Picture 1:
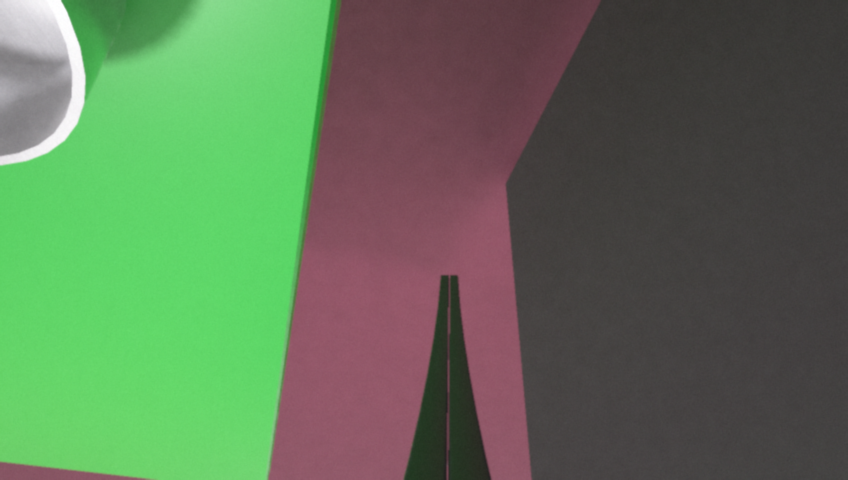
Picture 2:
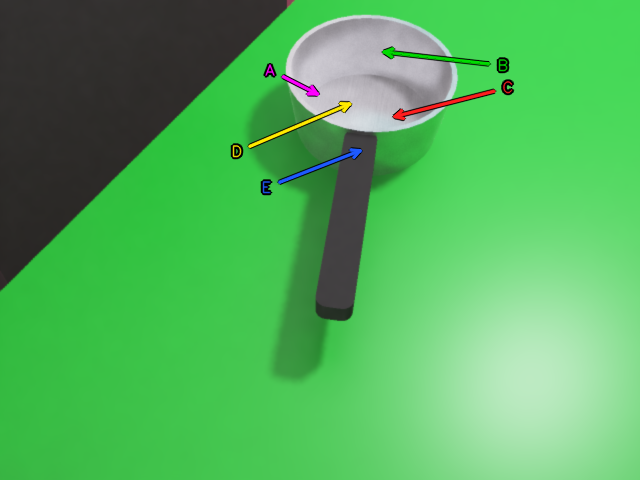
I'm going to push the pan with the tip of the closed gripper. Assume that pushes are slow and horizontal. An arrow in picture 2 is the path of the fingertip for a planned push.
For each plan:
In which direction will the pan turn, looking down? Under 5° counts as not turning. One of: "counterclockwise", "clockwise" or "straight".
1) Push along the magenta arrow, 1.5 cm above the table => straight
